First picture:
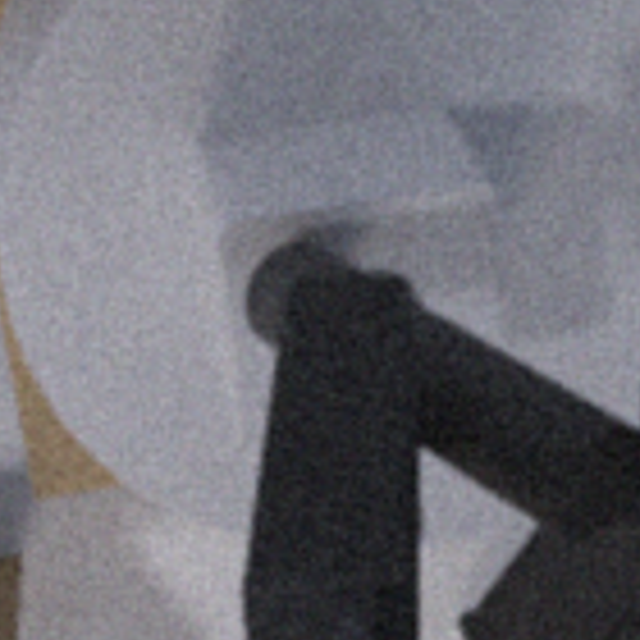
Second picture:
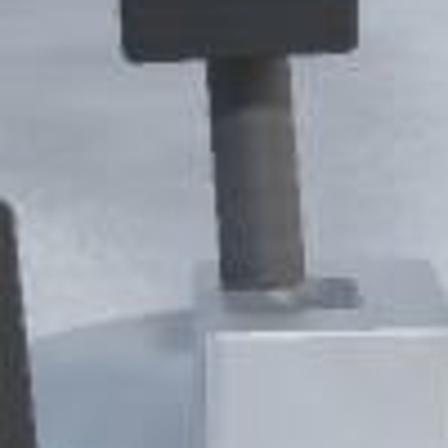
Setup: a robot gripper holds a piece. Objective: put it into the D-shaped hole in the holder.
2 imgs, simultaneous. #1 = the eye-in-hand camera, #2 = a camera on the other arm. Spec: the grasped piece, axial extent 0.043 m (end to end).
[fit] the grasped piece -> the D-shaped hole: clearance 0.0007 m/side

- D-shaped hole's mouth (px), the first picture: (367, 324)
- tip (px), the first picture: (292, 294)
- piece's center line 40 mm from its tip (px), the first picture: (585, 475)
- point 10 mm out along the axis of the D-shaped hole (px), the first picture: (392, 381)
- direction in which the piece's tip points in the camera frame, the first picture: [-0.55, -0.29, 0.79]
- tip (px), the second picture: (271, 286)
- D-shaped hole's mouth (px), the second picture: (325, 293)
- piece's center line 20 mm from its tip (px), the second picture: (256, 80)
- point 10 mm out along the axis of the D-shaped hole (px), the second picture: (326, 195)
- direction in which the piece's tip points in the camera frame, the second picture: [0.08, 0.99, -0.15]
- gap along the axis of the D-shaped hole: 2.8 mm
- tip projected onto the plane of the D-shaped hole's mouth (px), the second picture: (271, 314)
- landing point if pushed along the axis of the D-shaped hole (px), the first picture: (287, 278)

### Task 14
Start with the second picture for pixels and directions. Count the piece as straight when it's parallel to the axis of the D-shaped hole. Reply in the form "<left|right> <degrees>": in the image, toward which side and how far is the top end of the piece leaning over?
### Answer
left 4.9

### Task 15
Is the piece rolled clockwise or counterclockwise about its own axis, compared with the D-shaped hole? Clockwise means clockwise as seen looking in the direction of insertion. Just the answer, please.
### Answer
counterclockwise

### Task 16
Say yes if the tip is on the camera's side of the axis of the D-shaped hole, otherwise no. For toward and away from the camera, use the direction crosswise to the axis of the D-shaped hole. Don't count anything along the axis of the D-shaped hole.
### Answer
yes

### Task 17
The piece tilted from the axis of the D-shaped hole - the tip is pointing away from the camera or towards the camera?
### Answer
towards

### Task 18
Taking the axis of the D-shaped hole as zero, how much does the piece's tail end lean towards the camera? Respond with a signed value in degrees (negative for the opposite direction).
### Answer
-21.4
